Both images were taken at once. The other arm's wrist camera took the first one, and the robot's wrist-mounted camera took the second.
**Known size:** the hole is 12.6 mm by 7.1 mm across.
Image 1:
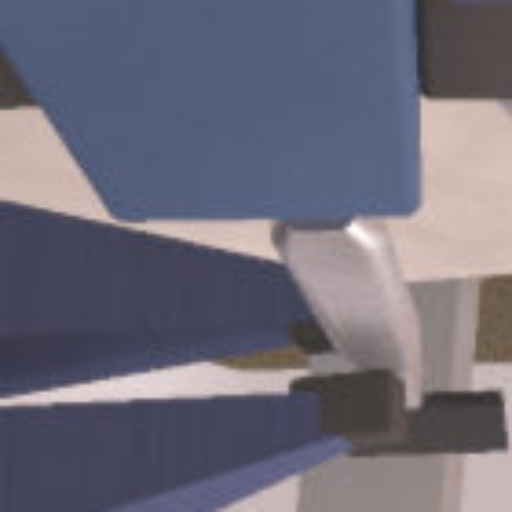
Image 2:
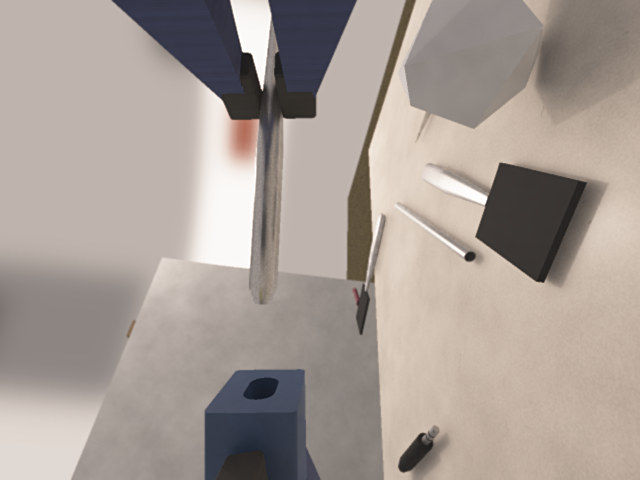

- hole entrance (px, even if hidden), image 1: (265, 106)
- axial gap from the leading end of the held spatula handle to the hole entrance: 19.2 mm

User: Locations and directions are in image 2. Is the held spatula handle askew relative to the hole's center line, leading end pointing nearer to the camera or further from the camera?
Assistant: nearer

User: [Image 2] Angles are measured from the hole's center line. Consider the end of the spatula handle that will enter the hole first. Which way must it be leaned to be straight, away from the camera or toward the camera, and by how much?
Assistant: Away from the camera, 3°

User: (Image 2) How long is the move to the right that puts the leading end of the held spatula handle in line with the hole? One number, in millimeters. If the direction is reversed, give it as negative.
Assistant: -0.4
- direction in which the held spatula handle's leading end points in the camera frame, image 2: [-0.03, 0.99, -0.11]
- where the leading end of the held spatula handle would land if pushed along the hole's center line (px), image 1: (293, 106)
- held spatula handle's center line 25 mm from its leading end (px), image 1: (359, 297)
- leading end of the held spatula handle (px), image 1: (320, 213)

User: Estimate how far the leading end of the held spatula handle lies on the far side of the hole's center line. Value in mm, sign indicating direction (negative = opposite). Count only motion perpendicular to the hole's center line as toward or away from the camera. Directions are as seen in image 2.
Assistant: +2.2

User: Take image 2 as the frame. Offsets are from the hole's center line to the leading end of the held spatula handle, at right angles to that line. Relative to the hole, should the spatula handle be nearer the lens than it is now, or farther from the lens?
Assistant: Nearer
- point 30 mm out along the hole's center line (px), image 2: (260, 258)
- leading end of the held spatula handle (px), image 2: (262, 303)
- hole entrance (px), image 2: (261, 387)
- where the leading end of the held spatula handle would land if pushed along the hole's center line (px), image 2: (263, 384)
